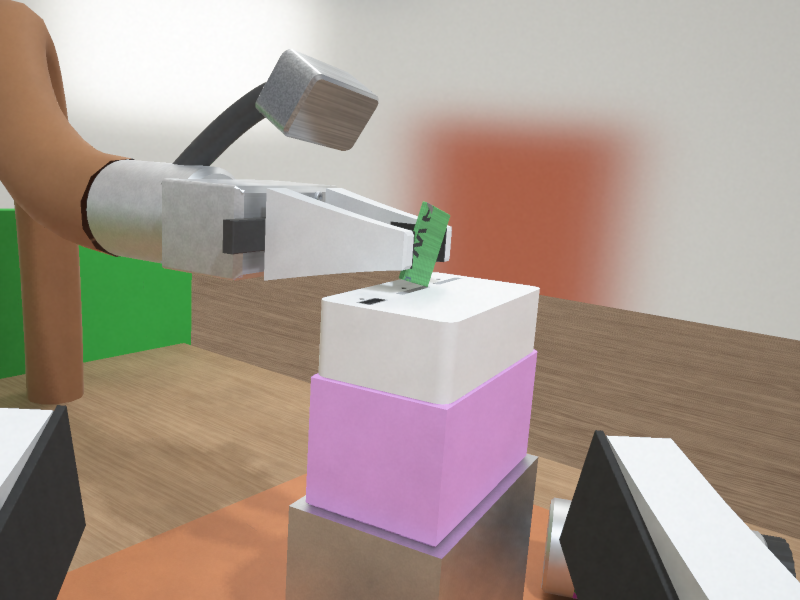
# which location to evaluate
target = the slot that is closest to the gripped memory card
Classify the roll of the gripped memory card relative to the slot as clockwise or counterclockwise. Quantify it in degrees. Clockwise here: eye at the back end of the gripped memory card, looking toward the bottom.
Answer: 1 deg clockwise
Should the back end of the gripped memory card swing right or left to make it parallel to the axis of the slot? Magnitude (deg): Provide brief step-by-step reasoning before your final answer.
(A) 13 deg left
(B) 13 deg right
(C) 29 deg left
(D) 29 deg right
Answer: Bottom at (413, 282)
30 mm back along its center line: (435, 213)
If it were straight, that would be at (418, 209)
The difference has a component of 17.3 px right
At about 2.46 px/mm, that's 17.3 / 2.46 = 7.0 mm
Its back end leans asin(7.0 / 30) = 13° that way, so its bottom points left
=> A
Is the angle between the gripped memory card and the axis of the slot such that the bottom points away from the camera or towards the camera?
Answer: towards
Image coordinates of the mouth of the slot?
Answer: (413, 290)
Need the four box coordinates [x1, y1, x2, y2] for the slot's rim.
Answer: [395, 285, 431, 294]
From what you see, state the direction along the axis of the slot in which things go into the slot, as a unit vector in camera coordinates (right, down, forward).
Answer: [-0.06, 0.98, 0.19]
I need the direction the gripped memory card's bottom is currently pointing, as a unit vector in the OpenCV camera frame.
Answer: [-0.30, 0.95, 0.04]
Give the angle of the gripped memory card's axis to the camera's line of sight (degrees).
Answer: 90
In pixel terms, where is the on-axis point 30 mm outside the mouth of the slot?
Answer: (418, 217)
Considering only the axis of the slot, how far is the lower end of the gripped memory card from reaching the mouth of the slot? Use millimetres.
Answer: 3.1 mm
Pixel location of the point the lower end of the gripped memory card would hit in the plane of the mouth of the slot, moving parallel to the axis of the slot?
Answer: (413, 290)
